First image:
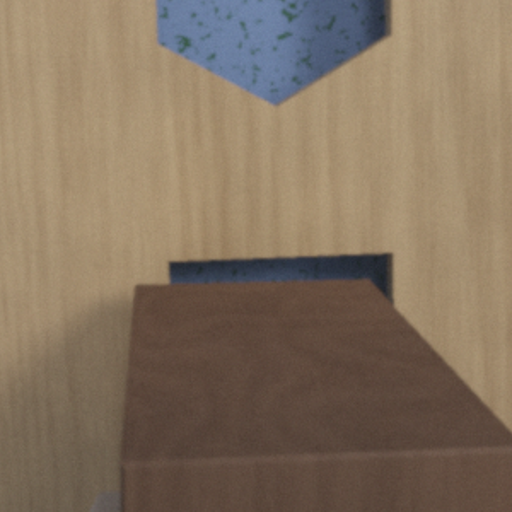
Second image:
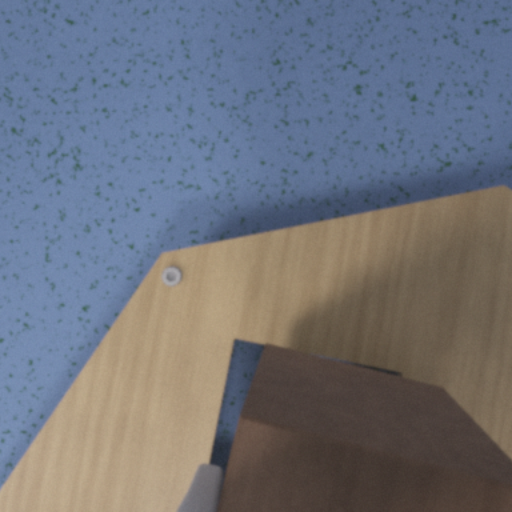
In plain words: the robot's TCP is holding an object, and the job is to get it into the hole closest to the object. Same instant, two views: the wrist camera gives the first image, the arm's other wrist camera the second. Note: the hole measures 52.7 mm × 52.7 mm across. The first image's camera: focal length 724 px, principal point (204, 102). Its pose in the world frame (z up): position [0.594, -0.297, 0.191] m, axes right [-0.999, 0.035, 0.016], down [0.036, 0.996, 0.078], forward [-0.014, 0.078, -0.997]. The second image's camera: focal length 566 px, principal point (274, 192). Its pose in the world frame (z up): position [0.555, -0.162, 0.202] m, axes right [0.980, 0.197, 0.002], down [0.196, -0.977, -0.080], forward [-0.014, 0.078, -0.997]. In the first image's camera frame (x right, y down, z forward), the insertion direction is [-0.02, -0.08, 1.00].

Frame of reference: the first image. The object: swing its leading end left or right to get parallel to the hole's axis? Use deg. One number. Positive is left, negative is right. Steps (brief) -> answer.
Leading end at (252, 394)
30 mm back along its center line: (274, 473)
If it were straight, that would be at (265, 474)
The difference has a component of 8.8 px right
At about 5.51 px/mm, that's 8.8 / 5.51 = 1.6 mm
Its back end leans asin(1.6 / 30) = 3° that way, so its leading end points left
Final answer: -3
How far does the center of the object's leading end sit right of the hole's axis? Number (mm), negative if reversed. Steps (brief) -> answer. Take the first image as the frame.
Leading end at (252, 394), hole at (283, 366)
Gap along the axis ≈ 9.8 mm
Pushed straight in, it lands at (248, 375)
Its miss has a component of 35.8 px left
Scale that way ≈ 4.24 px/mm
Offset = 35.8 / 4.24 = 8.4 mm
Final answer: -8.4
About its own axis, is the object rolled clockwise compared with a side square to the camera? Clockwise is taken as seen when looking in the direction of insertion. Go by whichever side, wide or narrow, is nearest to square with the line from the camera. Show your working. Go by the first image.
Across its leading end, its midline runs from (138, 398) to (363, 391)
Square to the camera, that would run from (142, 428) to (360, 362)
So it's rolled about 16° clockwise
Final answer: Yes
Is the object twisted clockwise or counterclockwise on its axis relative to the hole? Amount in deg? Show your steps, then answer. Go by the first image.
Across its leading end, its midline runs from (138, 398) to (363, 391)
Matched to the hole, that would run from (138, 402) to (363, 387)
So it's rolled about 2° clockwise
Final answer: Clockwise, 2 degrees
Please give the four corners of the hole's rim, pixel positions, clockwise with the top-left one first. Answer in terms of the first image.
(167, 261), (393, 252), (396, 468), (176, 477)
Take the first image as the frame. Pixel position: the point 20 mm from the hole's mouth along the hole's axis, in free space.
(295, 408)
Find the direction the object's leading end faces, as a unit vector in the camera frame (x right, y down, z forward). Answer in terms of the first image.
[-0.07, -0.07, 0.99]
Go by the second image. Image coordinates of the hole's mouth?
(301, 442)
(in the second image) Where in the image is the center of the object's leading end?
(333, 454)
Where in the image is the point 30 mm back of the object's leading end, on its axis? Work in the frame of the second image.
(340, 502)
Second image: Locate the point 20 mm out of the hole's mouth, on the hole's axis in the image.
(305, 469)
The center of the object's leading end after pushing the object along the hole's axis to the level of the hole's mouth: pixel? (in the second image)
(329, 442)
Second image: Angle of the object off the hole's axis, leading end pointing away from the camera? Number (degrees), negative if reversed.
1
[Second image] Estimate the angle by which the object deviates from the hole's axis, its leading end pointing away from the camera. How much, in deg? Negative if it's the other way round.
1
